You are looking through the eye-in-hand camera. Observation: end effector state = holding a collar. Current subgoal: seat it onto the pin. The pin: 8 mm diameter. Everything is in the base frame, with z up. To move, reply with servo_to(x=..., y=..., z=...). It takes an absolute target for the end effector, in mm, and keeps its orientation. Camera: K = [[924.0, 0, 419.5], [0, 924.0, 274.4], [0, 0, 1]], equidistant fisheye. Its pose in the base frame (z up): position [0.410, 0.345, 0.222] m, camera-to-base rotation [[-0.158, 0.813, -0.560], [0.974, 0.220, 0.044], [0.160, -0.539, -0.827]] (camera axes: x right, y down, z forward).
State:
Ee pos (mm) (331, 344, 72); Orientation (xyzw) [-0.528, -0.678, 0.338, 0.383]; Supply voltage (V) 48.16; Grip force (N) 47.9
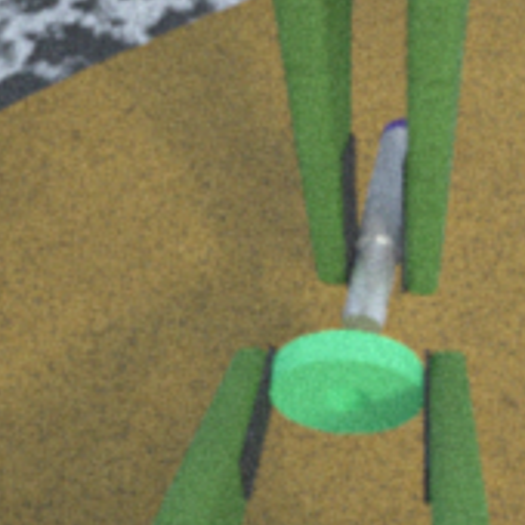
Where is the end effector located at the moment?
(331, 344, 72)
